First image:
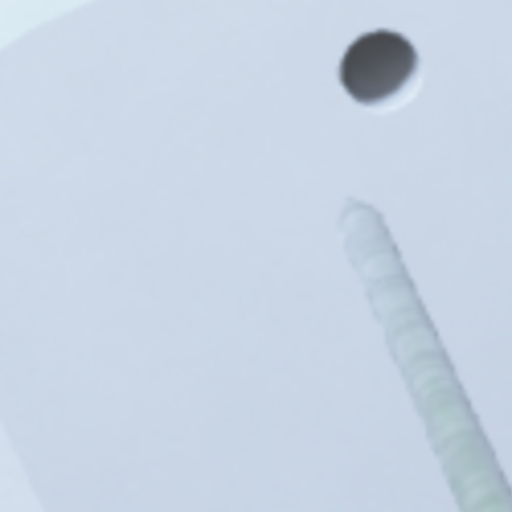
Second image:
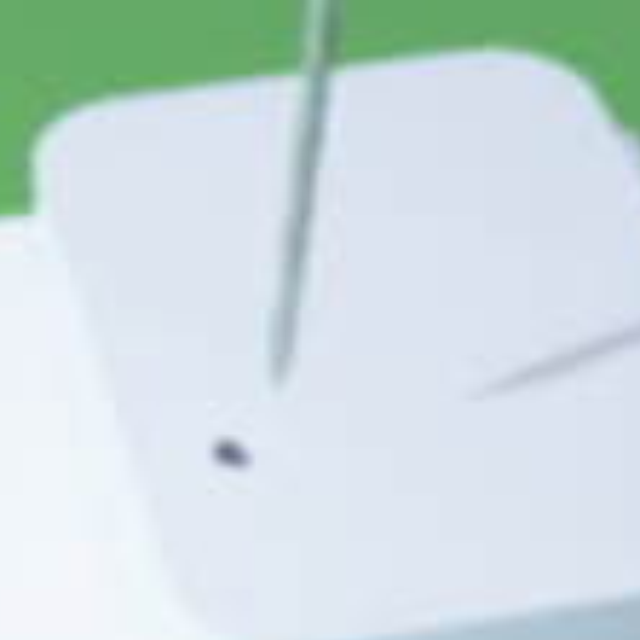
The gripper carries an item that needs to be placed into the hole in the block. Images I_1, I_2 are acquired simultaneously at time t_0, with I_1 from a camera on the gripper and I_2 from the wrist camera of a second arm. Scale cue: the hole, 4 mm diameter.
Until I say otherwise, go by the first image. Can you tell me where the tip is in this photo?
(349, 199)
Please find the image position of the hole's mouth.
(381, 70)
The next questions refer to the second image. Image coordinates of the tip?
(275, 392)
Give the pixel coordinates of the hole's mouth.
(235, 450)
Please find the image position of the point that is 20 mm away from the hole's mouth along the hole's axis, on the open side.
(239, 257)
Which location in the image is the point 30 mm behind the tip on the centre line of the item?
(317, 69)
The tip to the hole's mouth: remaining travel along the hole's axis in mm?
9.4 mm
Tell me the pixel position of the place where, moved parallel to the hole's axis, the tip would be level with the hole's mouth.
(272, 479)
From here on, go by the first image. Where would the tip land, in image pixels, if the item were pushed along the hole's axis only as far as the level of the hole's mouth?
(318, 145)
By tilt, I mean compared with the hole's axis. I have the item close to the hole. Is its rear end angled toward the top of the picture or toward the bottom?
Bottom
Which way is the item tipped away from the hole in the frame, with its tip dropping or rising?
rising
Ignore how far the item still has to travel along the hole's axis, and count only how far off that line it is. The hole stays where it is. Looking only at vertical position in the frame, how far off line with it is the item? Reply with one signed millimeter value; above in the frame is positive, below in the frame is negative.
-3.9 mm
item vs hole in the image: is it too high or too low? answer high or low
low
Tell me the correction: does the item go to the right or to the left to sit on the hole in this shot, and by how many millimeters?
To the right, 3.1 millimeters
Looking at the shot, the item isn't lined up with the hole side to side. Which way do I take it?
Right
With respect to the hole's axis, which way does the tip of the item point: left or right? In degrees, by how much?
0°
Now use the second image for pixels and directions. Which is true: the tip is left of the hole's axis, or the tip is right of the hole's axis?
Right
